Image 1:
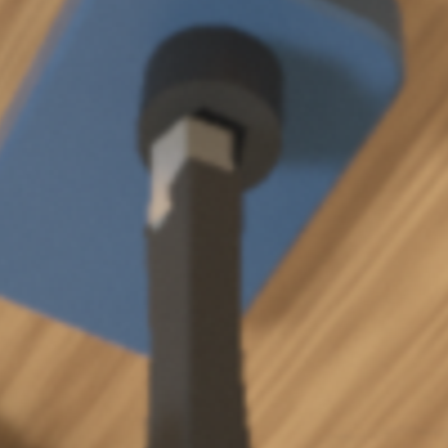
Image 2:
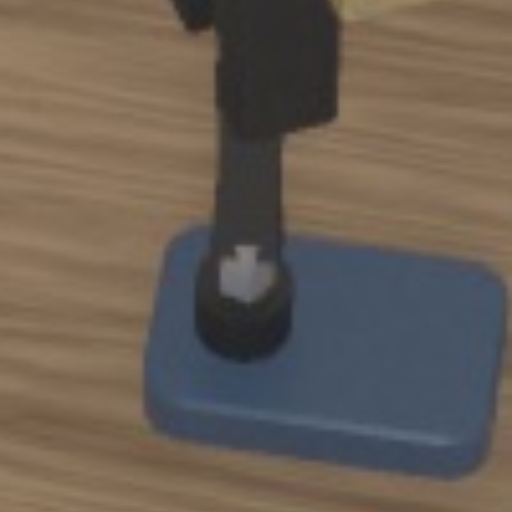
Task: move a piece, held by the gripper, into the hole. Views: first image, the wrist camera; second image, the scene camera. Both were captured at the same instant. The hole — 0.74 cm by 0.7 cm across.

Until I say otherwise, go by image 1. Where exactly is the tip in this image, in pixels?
(194, 148)
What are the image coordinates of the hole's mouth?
(209, 141)
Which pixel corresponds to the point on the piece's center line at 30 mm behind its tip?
(195, 385)
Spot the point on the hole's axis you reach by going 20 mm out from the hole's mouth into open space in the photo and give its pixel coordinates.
(197, 285)
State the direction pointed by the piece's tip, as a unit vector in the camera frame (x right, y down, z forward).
[0.00, -0.71, 0.71]
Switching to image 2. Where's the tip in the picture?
(245, 283)
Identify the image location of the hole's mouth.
(244, 282)
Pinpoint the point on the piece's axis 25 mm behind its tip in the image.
(249, 158)
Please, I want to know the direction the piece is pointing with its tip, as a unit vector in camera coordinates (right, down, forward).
[0.02, 0.75, 0.66]
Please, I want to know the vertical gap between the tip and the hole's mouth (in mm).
1.5 mm
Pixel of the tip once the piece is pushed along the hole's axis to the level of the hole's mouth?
(244, 290)
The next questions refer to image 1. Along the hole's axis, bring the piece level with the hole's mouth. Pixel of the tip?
(195, 138)
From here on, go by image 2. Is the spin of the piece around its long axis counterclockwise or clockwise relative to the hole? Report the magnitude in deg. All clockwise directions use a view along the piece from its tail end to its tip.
Counterclockwise, 1.9°
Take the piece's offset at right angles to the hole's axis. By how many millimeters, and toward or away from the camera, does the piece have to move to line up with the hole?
1.3 mm away from the camera.
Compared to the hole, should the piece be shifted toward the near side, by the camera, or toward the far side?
Toward the far side, 1.3 mm.
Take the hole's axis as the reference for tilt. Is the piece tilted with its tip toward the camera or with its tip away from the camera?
It's tilted 3.7° with its tip toward the camera.
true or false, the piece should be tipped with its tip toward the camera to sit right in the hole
false
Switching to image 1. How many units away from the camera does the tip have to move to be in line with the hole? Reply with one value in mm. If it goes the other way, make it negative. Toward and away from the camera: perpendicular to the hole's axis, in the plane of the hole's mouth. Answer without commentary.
0.2
